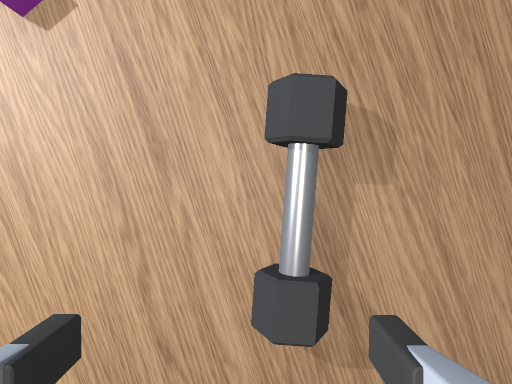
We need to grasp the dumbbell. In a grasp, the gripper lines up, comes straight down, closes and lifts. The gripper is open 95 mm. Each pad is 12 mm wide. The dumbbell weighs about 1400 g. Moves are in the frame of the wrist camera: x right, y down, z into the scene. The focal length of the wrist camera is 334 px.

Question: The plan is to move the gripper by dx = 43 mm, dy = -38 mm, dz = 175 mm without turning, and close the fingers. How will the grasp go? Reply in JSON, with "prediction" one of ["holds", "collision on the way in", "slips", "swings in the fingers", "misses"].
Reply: {"prediction": "holds"}
